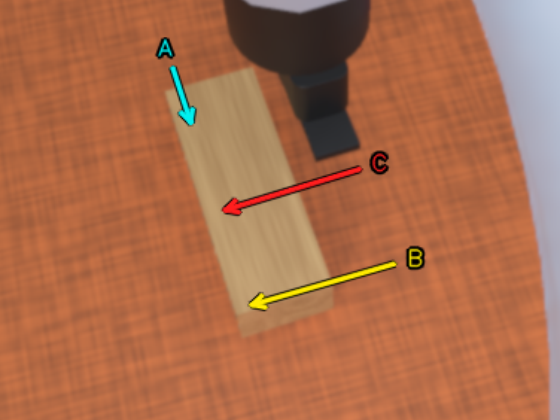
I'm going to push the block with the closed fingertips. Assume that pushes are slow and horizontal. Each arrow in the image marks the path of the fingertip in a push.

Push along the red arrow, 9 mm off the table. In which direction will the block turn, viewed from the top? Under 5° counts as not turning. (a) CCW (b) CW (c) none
c
